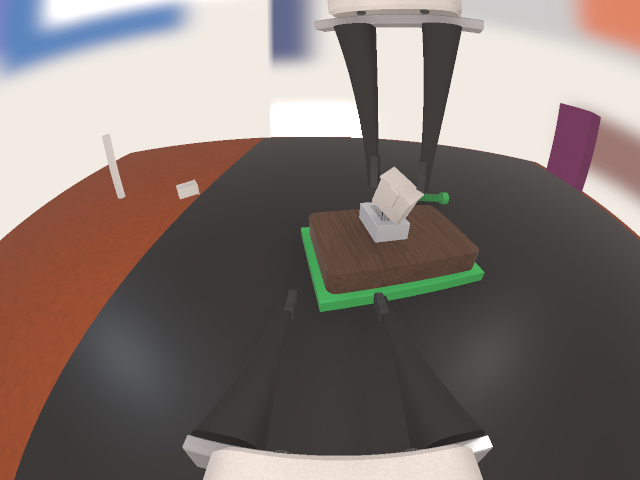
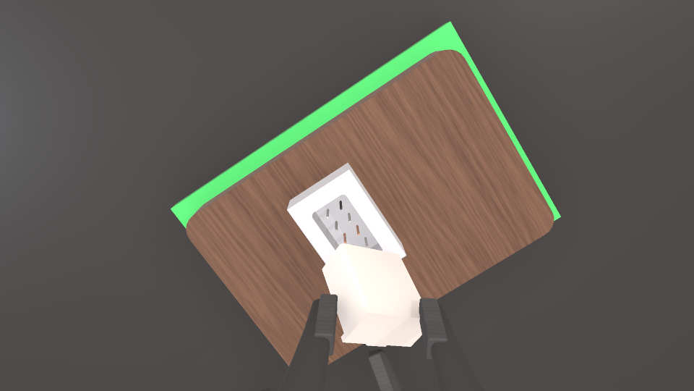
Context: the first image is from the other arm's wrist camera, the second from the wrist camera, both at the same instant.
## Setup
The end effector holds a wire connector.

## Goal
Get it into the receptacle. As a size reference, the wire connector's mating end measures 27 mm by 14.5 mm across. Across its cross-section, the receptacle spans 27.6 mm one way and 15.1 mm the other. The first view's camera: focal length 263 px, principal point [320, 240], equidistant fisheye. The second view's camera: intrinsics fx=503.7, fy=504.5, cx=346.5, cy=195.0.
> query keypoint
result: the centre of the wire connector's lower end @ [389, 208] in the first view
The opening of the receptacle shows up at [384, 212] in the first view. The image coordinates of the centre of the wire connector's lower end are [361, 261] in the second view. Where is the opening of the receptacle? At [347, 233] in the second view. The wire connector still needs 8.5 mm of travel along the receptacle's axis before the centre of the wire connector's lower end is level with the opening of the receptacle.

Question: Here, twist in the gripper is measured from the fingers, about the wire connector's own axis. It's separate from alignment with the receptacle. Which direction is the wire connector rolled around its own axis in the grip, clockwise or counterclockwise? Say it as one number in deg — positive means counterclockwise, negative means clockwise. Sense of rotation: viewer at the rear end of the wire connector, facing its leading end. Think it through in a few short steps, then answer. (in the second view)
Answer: Across its leading end, its midline runs from [351, 275] to [371, 248]
Square in the fingers, that would run from [360, 274] to [362, 248]
So it's rolled about 31° clockwise
Answer: -31
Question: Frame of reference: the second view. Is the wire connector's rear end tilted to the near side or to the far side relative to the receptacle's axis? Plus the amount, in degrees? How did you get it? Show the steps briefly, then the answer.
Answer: Leading end at [361, 261]
20 mm back along its center line: [380, 306]
If it were straight, that would be at [364, 285]
The difference has a component of 27.2 px to the far side
At about 2.79 px/mm, that's 27.2 / 2.79 = 9.7 mm
Its rear end leans asin(9.7 / 20) = 29° that way, so its leading end points to the near side
Answer: far side, 29°
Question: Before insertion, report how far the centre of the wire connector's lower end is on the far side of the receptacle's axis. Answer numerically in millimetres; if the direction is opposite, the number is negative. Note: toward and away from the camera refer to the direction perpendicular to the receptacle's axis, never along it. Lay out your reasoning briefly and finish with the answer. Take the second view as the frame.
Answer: The second view: leading end at [361, 261], receptacle at [347, 233]
The first view: leading end at [389, 208], receptacle at [384, 212]
Let g be the gap along the axis, d the offset away from the second view's camera, and s the offset to the right in the second view
s ≈ 3.7 mm
In the second view it looks 10.7 mm out along the axis: 0.32 g + 0.95 d - 0.03 s = 10.7
In the first view it looks 3.8 mm out along the axis: 0.9 g - 0.44 d = 3.8
Solving: g = 8.4 mm, d = 8.5 mm
Answer: 8.5
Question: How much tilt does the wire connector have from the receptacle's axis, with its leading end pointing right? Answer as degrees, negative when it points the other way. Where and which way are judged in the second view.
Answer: -12
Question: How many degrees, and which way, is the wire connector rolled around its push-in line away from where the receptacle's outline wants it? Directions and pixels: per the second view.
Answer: 30° counterclockwise.
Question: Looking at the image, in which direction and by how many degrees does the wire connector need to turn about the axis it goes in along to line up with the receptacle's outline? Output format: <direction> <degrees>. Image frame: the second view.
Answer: clockwise 30
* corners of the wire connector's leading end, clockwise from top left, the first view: [371, 200], [383, 191], [407, 215], [395, 225]
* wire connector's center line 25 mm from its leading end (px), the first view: [400, 189]
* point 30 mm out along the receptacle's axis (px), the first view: [388, 177]
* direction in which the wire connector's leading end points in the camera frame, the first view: [-0.07, 0.42, 0.91]
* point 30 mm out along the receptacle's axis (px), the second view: [350, 264]
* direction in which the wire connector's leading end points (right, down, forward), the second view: [-0.30, -0.65, 0.70]
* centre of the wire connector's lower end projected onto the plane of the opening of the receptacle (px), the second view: [360, 253]
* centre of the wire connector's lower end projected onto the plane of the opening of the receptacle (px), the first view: [388, 217]
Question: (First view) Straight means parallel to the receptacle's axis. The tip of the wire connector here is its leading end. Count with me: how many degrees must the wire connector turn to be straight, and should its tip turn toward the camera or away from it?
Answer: 30 degrees, toward the camera.
